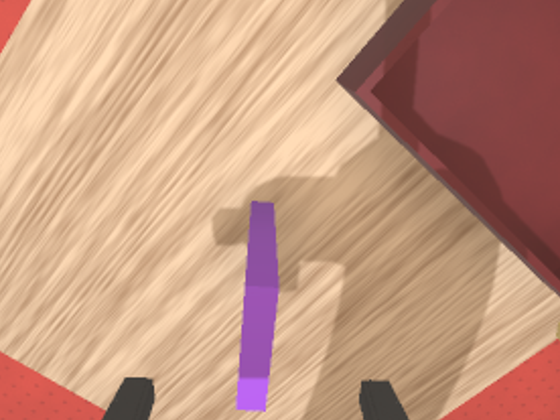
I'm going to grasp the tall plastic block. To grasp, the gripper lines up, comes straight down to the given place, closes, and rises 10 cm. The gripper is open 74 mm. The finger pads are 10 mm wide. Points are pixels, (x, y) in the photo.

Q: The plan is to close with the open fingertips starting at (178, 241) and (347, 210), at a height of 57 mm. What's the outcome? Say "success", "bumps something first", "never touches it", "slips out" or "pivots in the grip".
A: never touches it
